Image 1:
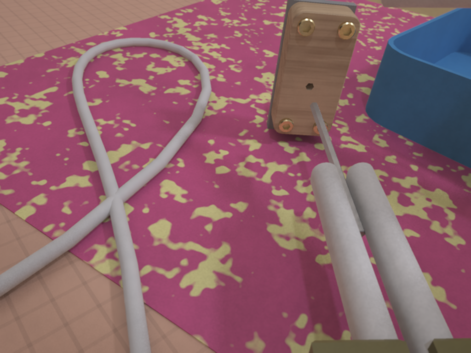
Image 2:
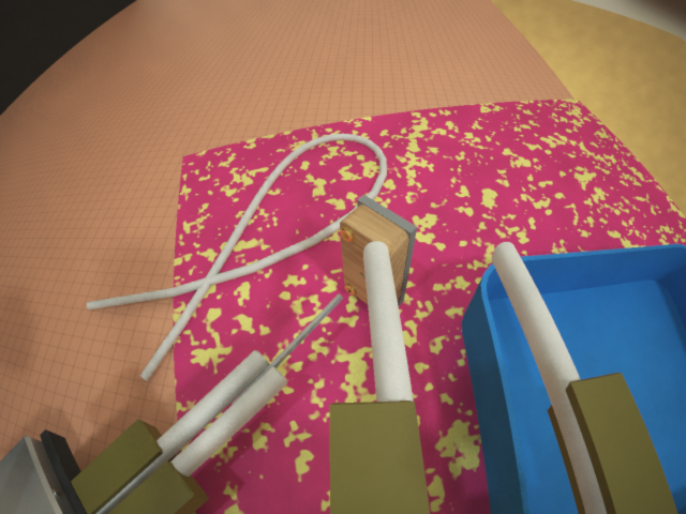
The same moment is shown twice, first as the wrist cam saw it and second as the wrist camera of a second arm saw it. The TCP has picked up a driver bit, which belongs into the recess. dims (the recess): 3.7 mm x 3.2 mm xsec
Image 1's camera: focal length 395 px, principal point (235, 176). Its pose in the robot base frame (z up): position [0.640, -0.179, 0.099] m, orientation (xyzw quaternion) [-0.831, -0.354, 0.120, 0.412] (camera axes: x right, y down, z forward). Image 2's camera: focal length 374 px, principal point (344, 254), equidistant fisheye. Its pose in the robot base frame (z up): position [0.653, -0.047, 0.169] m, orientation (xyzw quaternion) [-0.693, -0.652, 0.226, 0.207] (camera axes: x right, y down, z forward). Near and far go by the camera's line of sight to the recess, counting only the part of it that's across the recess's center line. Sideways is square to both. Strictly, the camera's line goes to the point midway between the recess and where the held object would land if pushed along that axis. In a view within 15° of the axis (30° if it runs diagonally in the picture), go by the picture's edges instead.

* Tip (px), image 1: (313, 105)
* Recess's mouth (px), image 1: (309, 86)
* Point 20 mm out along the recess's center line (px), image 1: (318, 110)
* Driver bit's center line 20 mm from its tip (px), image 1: (324, 134)
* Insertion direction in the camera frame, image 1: [-0.02, -0.64, 0.77]
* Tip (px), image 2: (340, 295)
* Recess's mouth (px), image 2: (362, 275)
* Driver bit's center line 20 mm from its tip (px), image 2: (310, 327)
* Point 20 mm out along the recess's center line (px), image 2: (332, 304)
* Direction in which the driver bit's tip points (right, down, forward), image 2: [0.65, -0.65, 0.39]
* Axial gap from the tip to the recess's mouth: 1.4 cm
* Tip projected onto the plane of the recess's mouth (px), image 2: (361, 275)
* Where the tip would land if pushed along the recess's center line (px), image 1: (308, 89)
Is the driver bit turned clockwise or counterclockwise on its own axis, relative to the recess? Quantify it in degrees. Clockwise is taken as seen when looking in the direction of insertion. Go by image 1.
Can't tell exactly from this view: somewhere between 23.0° clockwise and 11.0° counterclockwise. I'd look again from closer, or from another side.
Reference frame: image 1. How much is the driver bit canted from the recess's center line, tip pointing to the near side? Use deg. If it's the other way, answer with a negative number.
+2.6
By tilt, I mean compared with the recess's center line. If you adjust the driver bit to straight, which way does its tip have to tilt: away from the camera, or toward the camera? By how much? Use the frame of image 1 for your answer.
Away from the camera, 2.6 degrees
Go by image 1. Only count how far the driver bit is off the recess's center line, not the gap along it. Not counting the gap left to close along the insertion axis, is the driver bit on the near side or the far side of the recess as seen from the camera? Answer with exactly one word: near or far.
far
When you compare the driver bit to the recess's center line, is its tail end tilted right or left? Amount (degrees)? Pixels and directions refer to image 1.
0.0°
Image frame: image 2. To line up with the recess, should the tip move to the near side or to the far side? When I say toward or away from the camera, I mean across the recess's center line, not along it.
Near side
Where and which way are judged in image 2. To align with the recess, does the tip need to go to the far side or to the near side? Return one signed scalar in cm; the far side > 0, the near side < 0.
-0.1
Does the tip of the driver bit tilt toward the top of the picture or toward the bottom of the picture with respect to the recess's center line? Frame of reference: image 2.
Up
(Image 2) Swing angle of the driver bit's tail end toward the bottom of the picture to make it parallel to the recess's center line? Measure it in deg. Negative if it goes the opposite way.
-2.1
